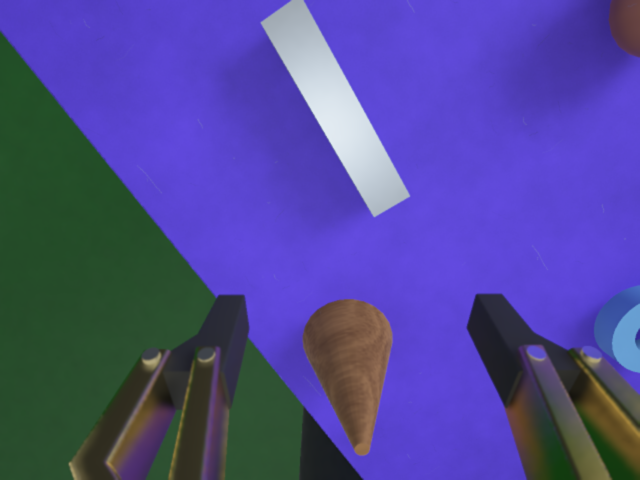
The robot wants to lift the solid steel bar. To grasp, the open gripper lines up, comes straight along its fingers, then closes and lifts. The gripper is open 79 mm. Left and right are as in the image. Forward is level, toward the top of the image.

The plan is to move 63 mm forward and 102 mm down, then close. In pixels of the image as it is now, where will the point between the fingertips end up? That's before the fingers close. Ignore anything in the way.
[343, 128]

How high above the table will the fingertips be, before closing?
42 mm

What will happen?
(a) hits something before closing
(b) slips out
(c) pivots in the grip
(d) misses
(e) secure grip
d

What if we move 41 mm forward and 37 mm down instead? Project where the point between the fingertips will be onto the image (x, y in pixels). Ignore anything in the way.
[352, 182]

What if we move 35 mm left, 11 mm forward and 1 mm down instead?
[258, 282]
